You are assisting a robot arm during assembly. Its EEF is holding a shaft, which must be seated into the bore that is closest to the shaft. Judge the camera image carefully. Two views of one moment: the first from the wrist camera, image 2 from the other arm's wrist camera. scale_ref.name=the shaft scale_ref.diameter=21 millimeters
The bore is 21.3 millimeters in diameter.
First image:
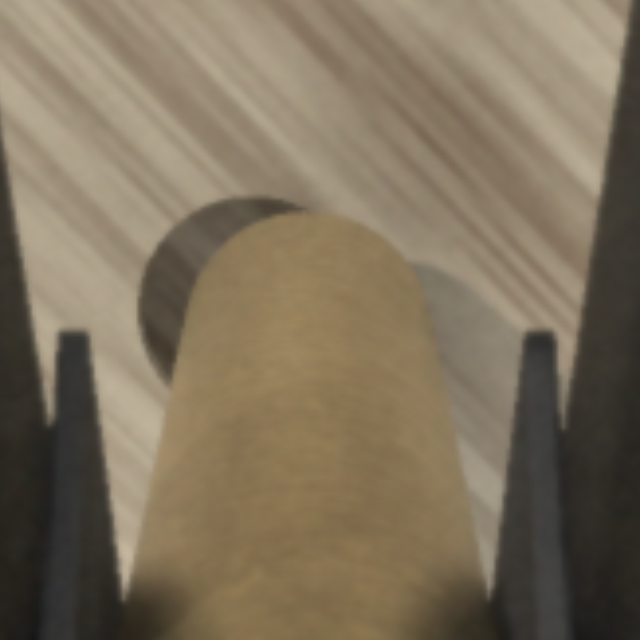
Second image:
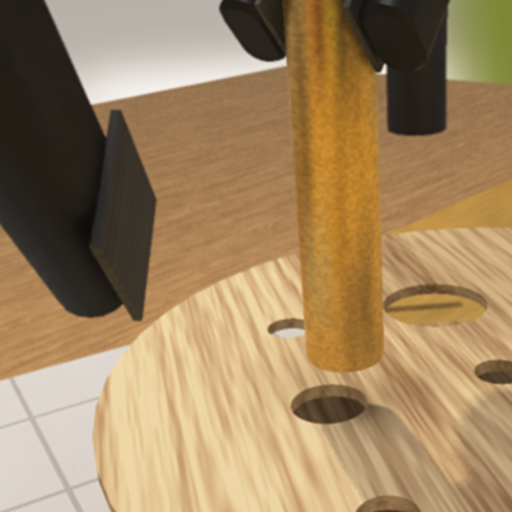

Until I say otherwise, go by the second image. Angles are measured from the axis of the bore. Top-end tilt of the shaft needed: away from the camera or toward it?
The top end needs tilting 2.9° away from the camera.
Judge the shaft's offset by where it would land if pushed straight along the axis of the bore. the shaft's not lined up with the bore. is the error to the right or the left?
to the right
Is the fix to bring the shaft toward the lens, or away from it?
Away from the lens, 1.9 mm.
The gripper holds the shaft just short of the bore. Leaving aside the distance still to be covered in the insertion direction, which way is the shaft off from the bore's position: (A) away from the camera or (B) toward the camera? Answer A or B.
B
